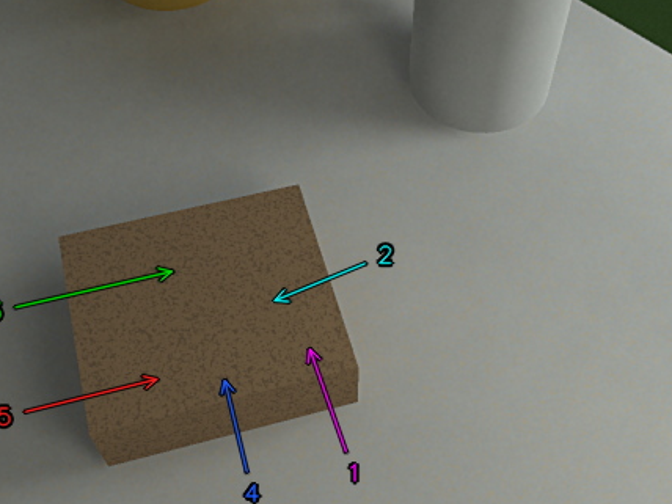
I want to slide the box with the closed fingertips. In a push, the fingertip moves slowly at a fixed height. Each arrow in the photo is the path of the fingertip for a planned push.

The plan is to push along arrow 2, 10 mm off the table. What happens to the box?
It slides along with almost no turn.
